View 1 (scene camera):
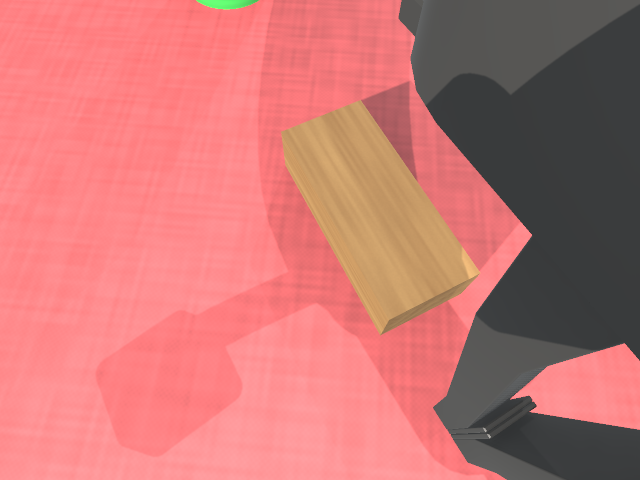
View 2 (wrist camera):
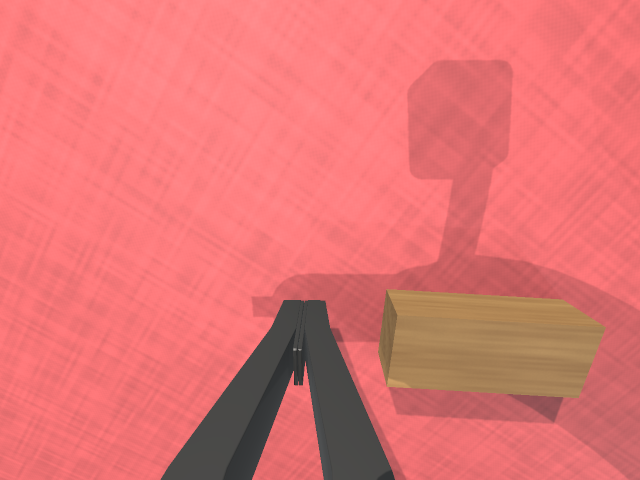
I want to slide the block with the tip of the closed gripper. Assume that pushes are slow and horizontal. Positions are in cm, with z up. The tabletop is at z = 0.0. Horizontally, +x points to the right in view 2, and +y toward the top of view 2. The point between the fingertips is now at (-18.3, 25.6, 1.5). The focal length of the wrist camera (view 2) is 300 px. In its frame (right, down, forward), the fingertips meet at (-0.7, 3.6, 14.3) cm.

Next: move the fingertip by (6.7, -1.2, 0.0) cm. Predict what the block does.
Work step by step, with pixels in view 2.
The push goes from (304, 315) to (442, 338).
In view 2, it goes mostly right.
The center of mass is at (478, 341).
The push's line passes through the center of mass.
Pushing right, through the center of mass, slides it with almost no turn.
Answer: It slides along with almost no turn.
